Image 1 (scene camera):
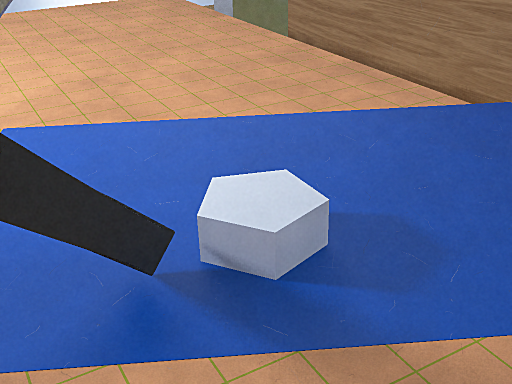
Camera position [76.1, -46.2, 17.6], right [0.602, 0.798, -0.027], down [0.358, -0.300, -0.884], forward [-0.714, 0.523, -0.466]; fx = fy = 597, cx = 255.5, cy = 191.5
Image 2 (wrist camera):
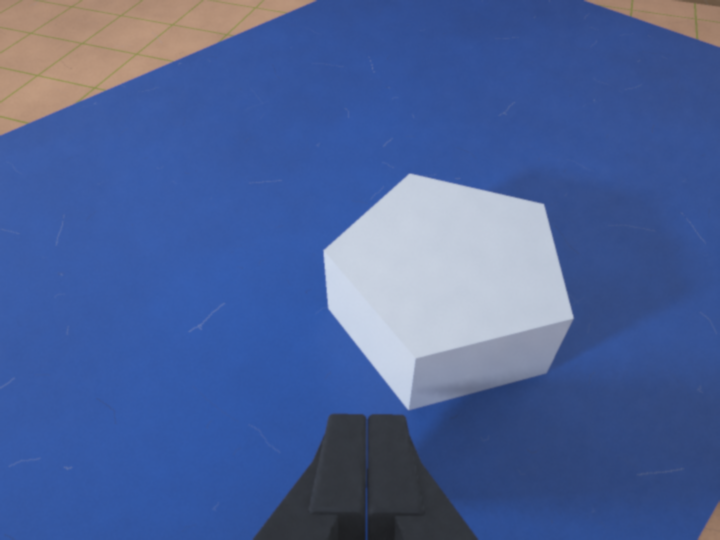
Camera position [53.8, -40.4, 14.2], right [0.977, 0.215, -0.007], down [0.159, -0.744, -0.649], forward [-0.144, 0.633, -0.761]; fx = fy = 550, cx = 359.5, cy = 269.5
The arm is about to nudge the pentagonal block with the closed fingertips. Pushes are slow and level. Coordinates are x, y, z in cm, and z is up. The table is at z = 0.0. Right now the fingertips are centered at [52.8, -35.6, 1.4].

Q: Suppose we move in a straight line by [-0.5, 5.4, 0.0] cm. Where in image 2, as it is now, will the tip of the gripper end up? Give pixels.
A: [387, 286]

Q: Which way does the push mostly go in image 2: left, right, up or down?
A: up

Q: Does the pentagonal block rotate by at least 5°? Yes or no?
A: Yes
